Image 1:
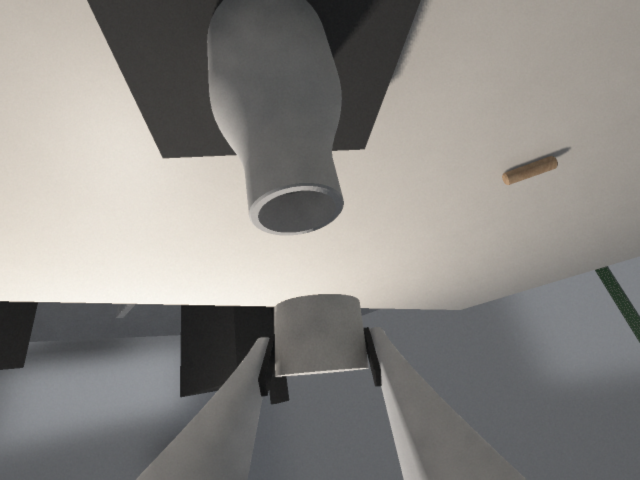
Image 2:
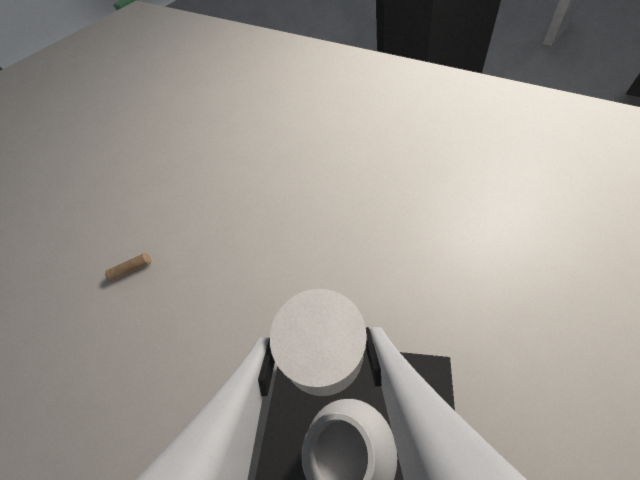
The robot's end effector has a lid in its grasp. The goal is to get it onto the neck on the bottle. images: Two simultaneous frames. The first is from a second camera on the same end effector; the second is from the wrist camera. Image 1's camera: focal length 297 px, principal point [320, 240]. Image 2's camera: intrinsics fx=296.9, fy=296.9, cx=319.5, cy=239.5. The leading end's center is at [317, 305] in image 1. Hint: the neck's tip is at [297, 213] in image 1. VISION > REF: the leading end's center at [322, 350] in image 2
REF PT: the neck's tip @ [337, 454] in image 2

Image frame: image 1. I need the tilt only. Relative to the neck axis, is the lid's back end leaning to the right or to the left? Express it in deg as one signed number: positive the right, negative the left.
-6
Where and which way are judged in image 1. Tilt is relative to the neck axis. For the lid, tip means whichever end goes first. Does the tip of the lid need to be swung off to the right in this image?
No.
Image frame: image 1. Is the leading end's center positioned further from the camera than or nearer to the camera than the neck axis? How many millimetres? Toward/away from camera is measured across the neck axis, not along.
40 mm further
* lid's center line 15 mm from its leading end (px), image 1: [319, 340]
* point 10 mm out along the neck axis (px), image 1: [302, 239]
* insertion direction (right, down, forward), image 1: [-0.18, -0.89, 0.42]
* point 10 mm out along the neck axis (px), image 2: [334, 456]
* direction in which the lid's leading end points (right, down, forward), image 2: [0.08, 0.55, 0.83]
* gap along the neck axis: 24 mm
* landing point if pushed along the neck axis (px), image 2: [330, 361]
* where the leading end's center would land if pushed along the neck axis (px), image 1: [308, 256]
